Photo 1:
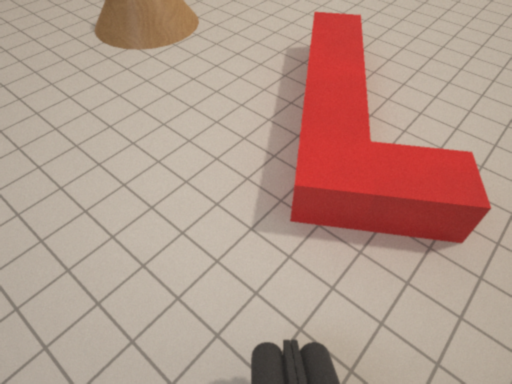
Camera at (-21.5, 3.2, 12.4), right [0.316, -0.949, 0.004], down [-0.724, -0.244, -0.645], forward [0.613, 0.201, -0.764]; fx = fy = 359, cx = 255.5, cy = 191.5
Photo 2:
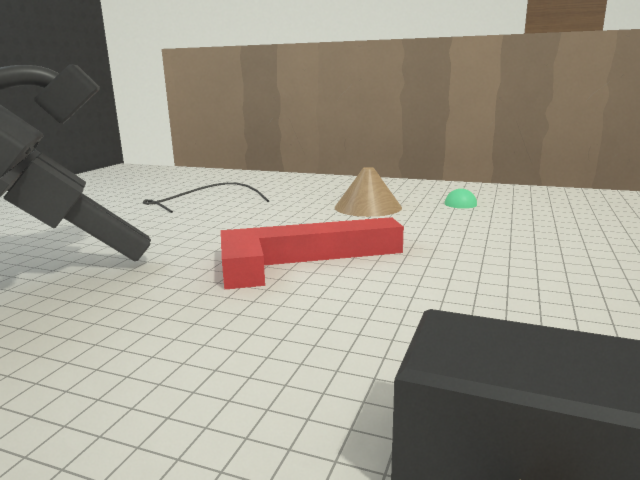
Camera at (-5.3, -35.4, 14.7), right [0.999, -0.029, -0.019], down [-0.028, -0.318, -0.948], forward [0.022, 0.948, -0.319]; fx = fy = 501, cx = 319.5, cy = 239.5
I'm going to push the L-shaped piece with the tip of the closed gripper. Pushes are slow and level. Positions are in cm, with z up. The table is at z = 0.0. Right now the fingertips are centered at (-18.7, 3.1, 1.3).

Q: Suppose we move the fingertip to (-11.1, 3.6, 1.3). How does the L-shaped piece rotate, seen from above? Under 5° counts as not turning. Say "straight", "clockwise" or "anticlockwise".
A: straight

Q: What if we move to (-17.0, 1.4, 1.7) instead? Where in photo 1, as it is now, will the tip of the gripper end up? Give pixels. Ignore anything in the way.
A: (361, 330)

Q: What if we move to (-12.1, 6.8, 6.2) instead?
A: (241, 73)
